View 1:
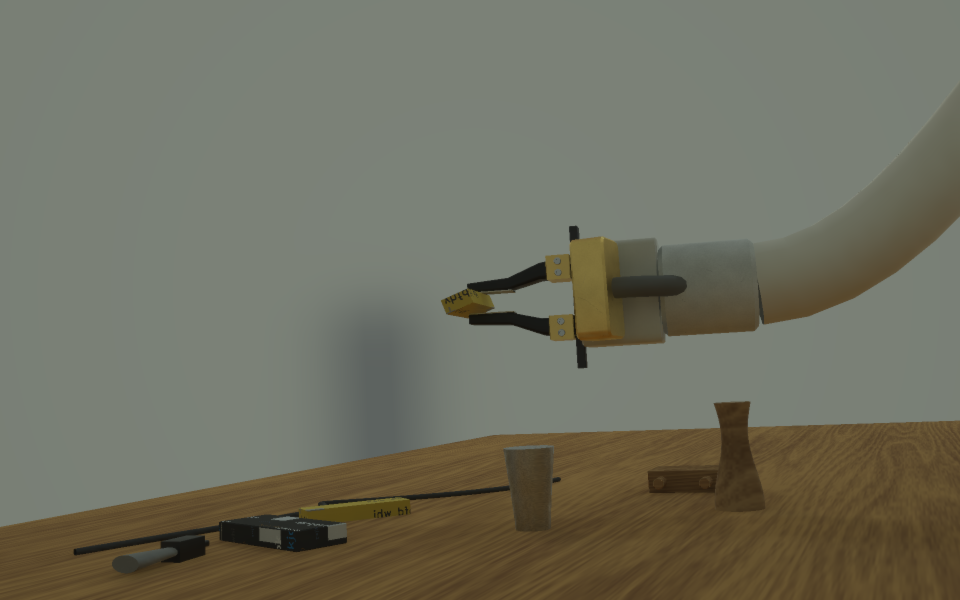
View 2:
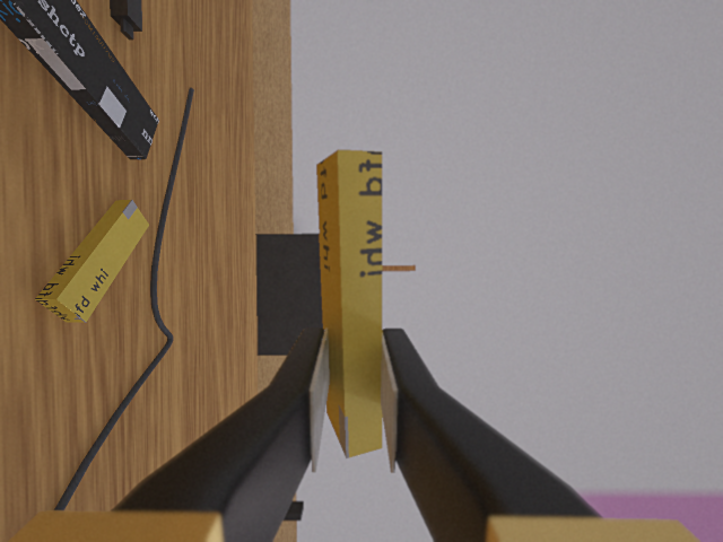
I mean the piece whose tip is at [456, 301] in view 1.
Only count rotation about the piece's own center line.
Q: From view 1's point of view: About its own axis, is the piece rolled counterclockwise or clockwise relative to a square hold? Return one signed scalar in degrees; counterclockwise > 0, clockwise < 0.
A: 20
